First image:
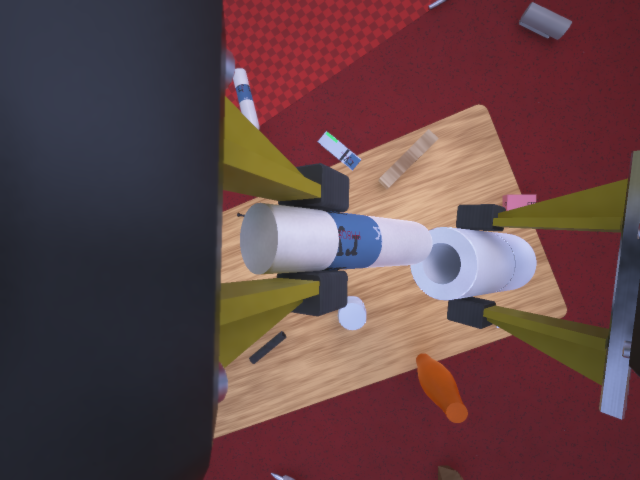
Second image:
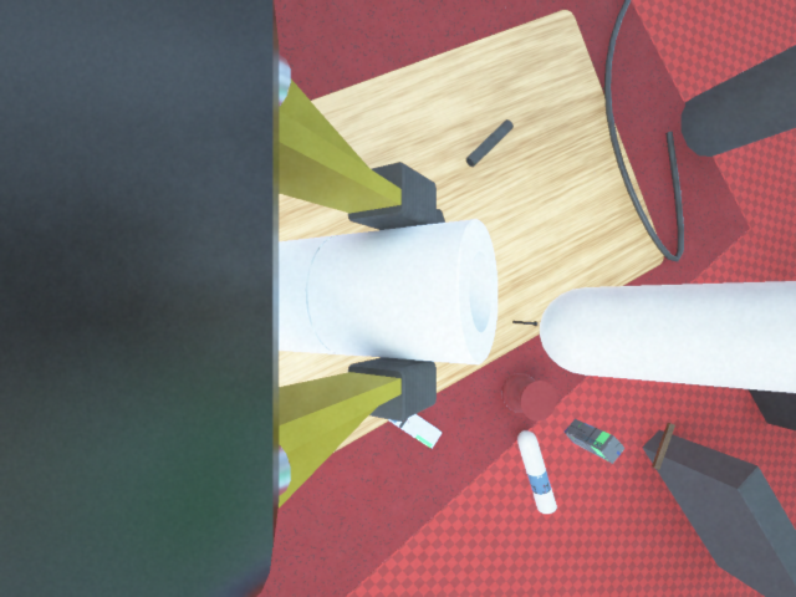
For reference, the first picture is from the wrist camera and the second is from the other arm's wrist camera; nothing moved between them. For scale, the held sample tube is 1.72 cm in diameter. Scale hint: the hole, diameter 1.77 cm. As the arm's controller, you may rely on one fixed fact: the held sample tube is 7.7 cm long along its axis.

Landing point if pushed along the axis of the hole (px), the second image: (485, 328)
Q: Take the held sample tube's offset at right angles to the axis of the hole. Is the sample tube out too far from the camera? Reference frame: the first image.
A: Yes
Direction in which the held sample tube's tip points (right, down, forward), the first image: [0.74, 0.01, 0.67]
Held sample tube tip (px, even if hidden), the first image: (420, 243)
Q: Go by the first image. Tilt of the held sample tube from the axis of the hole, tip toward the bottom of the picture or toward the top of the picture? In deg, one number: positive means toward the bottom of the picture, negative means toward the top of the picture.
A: -1
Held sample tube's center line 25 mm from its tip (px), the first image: (384, 242)
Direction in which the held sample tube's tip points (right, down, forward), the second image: [-0.83, 0.01, 0.56]
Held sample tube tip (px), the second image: (541, 329)
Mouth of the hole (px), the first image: (440, 263)
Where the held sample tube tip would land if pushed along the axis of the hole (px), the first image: (436, 244)
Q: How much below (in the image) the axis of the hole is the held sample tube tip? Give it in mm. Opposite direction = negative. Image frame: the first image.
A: -8.3
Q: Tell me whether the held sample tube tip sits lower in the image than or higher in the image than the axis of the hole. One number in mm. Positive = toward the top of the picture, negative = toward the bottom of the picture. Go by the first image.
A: +8.3
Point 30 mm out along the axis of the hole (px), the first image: (395, 264)
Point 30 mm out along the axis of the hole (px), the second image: (646, 288)
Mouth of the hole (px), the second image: (481, 292)
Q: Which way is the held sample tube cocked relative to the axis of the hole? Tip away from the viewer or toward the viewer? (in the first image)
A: Away
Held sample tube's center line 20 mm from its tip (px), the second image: (657, 332)
